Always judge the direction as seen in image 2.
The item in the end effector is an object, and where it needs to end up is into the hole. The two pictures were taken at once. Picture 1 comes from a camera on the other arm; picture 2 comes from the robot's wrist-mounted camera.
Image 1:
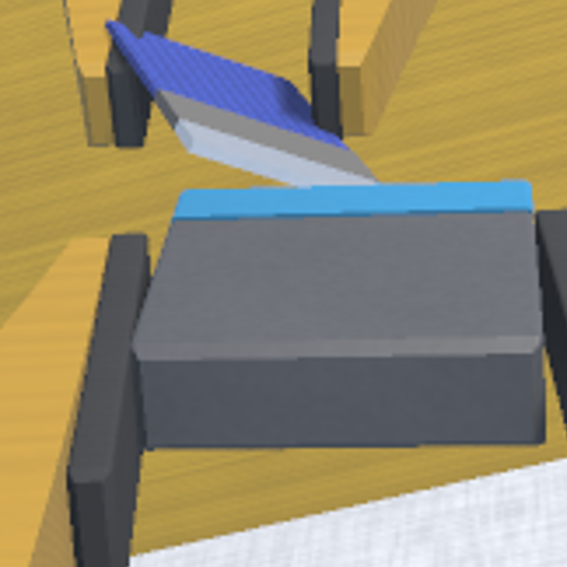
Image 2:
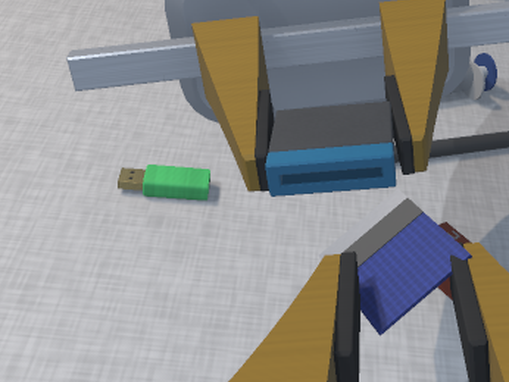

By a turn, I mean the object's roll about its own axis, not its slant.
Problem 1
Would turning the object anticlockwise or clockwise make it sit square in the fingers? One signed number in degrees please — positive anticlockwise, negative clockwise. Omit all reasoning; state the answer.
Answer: -29
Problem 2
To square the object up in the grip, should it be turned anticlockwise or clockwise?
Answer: Clockwise
